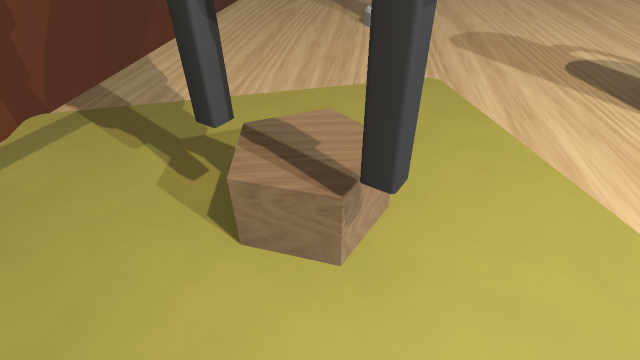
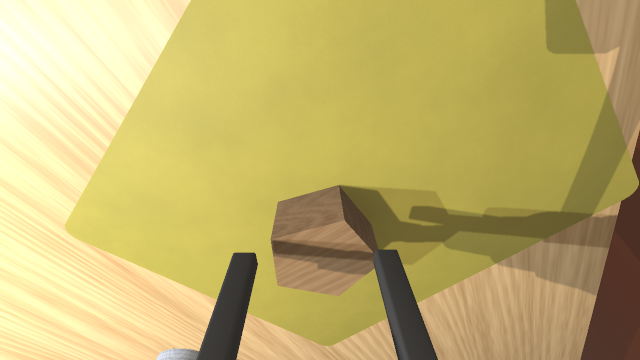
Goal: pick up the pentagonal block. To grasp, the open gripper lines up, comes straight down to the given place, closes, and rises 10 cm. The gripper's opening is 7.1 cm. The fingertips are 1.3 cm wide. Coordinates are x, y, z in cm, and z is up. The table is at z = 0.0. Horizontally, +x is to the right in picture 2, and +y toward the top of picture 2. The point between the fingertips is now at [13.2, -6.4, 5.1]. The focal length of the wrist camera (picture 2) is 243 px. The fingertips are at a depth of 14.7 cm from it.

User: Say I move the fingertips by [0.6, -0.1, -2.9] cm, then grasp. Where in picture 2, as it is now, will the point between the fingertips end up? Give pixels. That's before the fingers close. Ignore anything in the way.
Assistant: [323, 226]

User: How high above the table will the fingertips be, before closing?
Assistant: 2.2 cm

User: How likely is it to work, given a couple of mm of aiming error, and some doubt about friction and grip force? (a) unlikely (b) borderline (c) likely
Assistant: b

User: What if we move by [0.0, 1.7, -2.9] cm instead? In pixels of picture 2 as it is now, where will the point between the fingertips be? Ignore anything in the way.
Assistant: [315, 205]

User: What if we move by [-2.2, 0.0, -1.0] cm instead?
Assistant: [281, 246]

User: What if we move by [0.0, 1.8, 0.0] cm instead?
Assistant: [315, 236]

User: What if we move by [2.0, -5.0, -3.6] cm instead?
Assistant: [339, 262]
